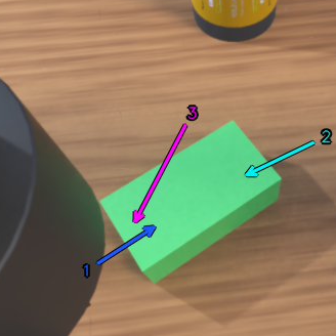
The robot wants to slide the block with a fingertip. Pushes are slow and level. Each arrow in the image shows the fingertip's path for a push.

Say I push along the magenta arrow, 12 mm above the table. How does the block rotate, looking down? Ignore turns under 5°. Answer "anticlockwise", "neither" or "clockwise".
anticlockwise
